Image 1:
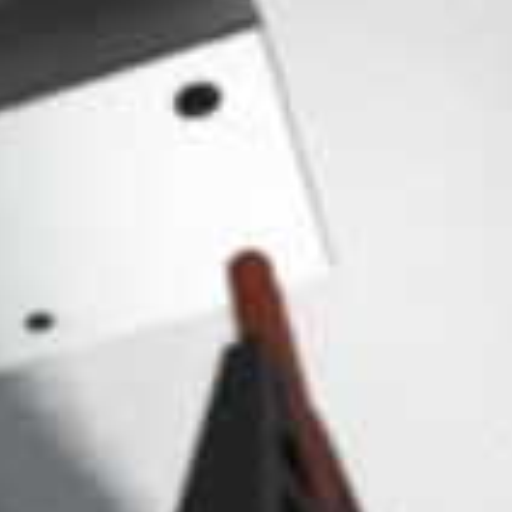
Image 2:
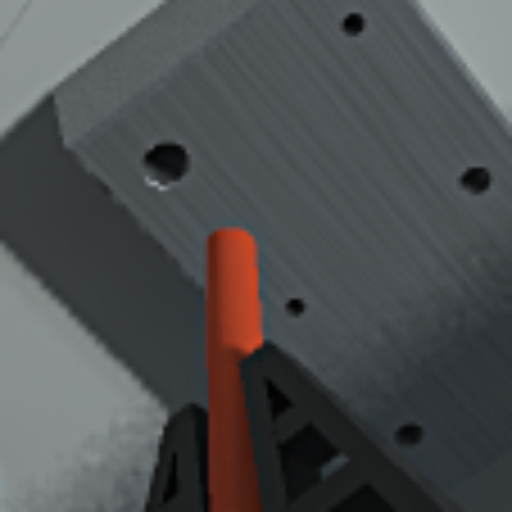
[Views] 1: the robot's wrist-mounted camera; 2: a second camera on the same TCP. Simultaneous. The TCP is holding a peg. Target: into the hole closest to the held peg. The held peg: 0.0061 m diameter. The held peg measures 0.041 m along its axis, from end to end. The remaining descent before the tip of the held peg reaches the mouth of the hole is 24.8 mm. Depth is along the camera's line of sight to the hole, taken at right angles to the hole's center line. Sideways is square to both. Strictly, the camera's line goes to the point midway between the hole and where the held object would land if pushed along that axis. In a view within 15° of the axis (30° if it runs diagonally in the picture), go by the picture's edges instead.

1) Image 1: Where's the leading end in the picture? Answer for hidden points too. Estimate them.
(248, 265)
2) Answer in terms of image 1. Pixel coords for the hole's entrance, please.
(198, 100)
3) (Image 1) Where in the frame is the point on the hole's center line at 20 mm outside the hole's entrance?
(232, 212)
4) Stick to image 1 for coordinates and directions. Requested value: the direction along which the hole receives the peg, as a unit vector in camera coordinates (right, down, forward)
[-0.11, -0.59, 0.80]
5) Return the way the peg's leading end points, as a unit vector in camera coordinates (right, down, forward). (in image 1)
[0.00, -0.38, 0.92]
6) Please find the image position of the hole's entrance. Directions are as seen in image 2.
(165, 165)
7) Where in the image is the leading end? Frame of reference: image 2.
(230, 242)
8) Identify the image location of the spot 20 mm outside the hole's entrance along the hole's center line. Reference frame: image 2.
(194, 240)
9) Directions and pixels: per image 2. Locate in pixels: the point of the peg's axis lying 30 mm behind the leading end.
(238, 445)
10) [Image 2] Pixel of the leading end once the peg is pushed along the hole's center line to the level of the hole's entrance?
(189, 148)
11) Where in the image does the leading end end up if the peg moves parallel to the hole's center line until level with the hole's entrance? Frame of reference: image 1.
(205, 122)
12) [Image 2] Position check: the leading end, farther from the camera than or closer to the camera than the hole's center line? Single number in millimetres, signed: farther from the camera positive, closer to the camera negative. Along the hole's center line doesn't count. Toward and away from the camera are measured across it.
-1.1
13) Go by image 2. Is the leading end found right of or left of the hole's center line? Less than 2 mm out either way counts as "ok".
right
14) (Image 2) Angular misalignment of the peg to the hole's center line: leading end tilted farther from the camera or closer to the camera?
closer
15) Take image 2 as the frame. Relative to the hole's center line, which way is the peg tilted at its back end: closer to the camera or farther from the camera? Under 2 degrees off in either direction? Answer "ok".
farther
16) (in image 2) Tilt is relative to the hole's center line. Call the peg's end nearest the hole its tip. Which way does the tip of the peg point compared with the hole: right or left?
Right
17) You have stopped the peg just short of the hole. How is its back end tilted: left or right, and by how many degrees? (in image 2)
Left, 14°
